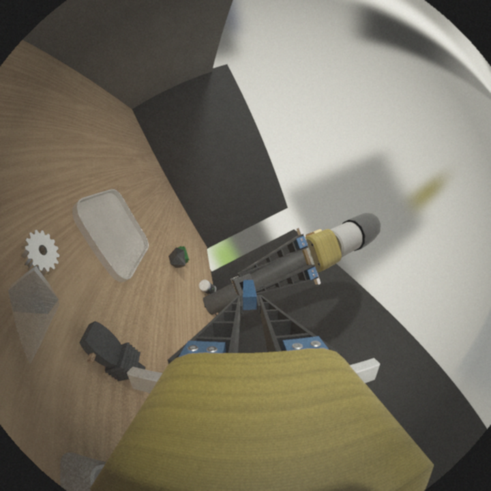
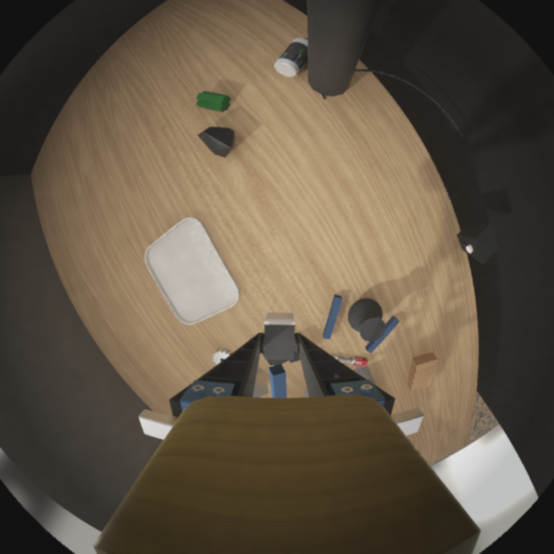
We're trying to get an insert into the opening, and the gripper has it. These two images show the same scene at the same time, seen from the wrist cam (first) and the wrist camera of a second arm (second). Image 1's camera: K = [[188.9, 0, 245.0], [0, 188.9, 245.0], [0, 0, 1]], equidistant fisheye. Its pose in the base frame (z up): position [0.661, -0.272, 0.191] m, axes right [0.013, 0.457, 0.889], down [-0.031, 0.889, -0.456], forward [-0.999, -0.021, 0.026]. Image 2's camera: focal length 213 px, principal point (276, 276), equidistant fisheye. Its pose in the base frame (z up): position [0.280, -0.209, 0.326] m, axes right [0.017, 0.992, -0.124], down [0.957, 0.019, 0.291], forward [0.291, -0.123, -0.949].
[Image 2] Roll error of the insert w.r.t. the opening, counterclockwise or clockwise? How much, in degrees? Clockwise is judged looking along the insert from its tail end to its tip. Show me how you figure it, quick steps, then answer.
Across its tip, its midline runs from (270, 371) to (283, 367)
Matched to the opening, that would run from (270, 369) to (283, 369)
So it's rolled about 18° clockwise
=> 18 deg clockwise
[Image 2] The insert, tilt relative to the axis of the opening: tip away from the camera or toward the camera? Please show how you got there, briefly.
Tip at (277, 369)
30 mm back along its center line: (278, 390)
If it were straight, that would be at (276, 395)
The difference has a component of 4.0 px away from the camera
At about 0.57 px/mm, that's 4.0 / 0.57 = 7.0 mm
Its tail end leans asin(7.0 / 30) = 13° that way, so its tip points toward the camera
=> Toward
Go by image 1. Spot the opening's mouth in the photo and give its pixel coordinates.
(245, 285)
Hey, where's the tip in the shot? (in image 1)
(248, 284)
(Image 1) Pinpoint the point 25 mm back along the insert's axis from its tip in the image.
(248, 289)
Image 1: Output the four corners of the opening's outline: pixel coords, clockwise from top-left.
(239, 282), (247, 279), (251, 288), (242, 291)
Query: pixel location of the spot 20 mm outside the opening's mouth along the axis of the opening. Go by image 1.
(248, 286)
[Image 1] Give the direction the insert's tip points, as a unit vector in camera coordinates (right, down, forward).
[0.00, -0.01, 1.00]
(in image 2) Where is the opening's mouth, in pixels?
(279, 353)
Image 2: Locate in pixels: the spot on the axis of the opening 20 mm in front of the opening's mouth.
(278, 372)
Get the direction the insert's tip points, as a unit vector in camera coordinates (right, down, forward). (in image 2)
[-0.05, -0.95, -0.32]
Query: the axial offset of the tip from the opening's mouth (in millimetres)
15.6
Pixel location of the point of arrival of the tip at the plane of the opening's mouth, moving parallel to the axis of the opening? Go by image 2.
(277, 354)
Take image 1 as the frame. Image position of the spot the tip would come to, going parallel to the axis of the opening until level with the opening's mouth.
(246, 283)
